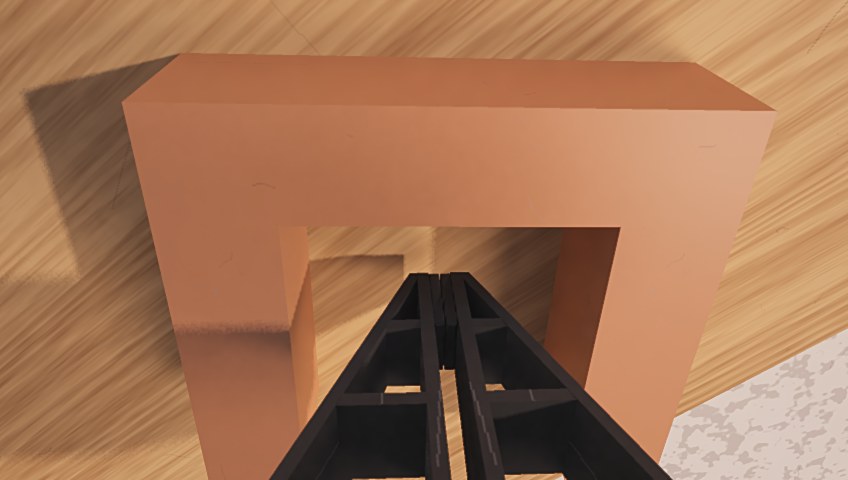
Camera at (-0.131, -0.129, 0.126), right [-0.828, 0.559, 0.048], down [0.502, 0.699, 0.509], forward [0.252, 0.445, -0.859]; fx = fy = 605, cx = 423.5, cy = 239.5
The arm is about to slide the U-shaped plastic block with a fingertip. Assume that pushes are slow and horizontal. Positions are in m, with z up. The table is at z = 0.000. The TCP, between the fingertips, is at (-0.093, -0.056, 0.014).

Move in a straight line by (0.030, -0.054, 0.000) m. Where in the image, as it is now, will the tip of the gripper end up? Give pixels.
(167, 192)

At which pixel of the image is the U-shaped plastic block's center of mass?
(442, 252)

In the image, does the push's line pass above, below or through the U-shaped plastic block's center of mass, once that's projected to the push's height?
Below it

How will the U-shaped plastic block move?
It slides, and turns clockwise by about 10° (seen from above).
